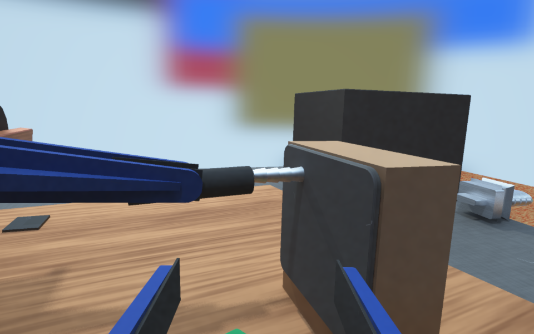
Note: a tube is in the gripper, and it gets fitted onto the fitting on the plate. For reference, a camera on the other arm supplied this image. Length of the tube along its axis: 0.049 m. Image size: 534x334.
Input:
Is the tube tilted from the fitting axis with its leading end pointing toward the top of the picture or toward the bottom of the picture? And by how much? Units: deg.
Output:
2.2 degrees up
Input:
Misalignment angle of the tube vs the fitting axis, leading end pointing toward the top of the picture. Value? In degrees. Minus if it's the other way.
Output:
2.2
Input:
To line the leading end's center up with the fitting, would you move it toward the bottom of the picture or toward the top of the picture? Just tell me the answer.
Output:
up
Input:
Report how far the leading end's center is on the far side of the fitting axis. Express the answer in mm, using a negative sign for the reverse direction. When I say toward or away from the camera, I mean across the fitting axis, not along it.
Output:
-2.2
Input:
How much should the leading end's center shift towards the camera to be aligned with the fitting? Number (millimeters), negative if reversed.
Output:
-2.2
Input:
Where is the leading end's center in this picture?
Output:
(250, 179)
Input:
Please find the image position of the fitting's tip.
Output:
(252, 176)
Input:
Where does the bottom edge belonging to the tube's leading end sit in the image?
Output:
(251, 193)
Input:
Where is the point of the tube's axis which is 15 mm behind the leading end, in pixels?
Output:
(215, 182)
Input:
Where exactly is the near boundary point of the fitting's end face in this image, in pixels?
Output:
(254, 176)
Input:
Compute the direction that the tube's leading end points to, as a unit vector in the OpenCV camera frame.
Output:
[0.94, -0.07, 0.33]
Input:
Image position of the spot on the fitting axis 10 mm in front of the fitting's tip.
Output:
(230, 177)
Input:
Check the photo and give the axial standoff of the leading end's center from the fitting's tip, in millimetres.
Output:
1.7
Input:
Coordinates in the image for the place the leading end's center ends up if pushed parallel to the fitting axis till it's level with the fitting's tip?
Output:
(254, 179)
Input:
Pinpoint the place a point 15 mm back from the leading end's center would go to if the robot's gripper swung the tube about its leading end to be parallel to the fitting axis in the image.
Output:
(215, 181)
